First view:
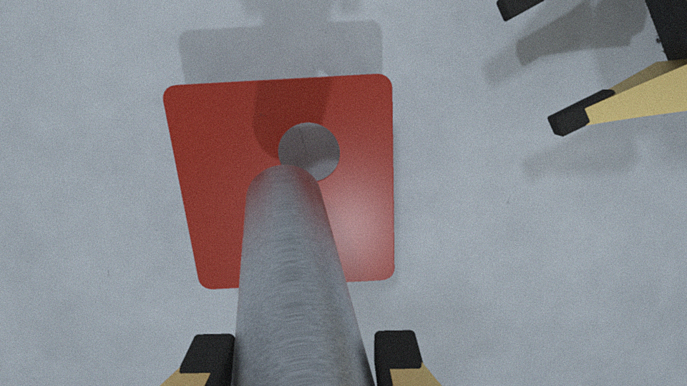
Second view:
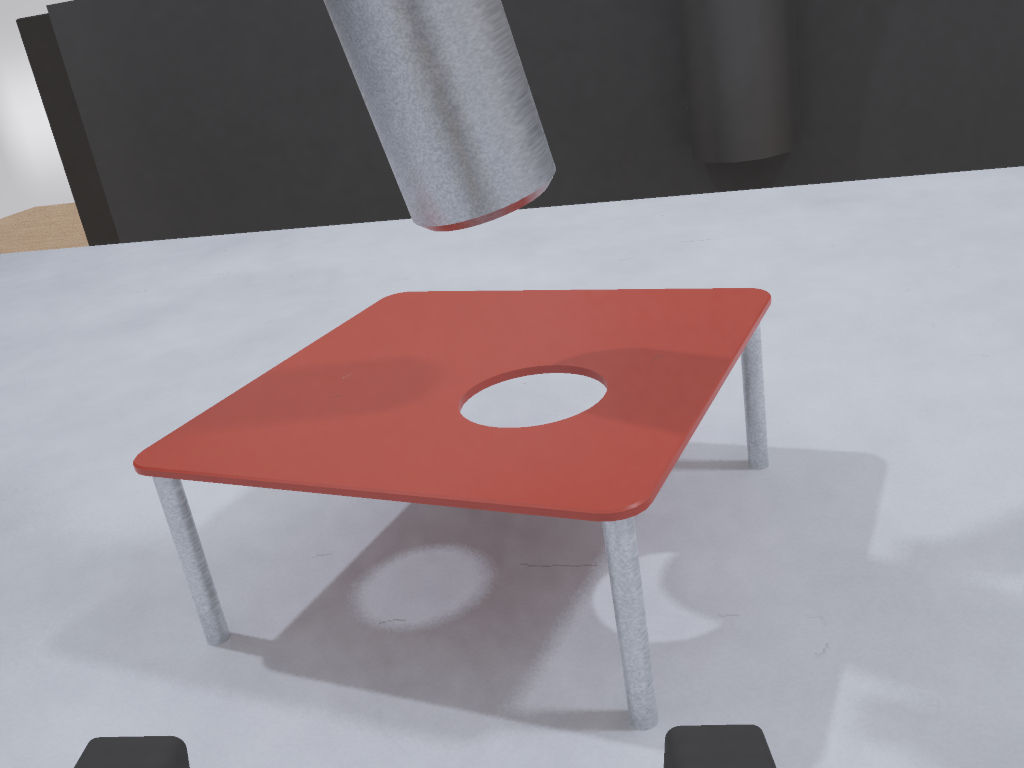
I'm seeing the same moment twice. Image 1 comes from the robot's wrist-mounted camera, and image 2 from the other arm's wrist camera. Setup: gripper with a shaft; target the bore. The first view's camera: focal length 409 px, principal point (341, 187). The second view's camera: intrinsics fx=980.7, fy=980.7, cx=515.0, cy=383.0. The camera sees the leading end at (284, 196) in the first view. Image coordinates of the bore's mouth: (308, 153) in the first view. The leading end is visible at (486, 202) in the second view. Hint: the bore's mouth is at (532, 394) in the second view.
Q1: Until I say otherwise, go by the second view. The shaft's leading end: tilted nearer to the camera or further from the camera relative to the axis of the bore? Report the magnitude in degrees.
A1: further, 4°
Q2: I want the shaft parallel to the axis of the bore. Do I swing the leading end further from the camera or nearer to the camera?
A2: nearer
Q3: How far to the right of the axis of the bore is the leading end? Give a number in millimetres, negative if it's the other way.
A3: -3
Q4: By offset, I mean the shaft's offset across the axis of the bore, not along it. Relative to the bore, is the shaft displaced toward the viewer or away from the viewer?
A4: Away from the viewer
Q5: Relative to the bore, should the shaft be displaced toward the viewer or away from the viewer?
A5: Toward the viewer
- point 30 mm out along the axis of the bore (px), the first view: (304, 172)
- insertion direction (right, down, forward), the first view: [-0.02, -0.33, 0.94]
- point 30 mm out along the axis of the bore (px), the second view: (508, 245)
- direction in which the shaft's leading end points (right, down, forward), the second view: [0.32, 0.84, 0.43]
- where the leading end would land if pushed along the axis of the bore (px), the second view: (515, 376)
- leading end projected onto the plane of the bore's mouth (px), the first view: (293, 169)
